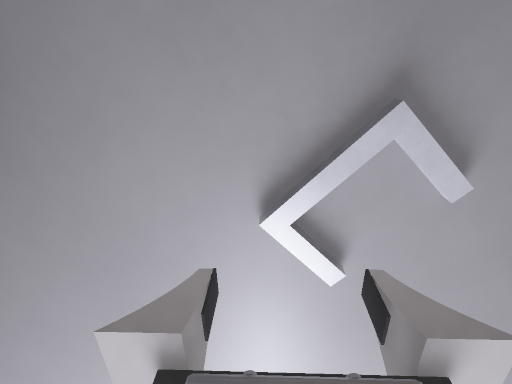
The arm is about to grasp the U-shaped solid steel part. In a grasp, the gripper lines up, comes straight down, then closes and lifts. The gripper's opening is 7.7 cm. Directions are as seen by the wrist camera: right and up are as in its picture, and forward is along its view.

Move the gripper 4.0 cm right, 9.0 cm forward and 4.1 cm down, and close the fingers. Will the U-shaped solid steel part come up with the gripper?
No

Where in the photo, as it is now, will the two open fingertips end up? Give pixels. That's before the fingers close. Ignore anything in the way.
[278, 295] and [369, 296]

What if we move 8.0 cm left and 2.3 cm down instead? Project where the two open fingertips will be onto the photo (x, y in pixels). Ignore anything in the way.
[69, 323] and [211, 325]

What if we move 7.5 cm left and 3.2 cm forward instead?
[108, 265] and [226, 266]
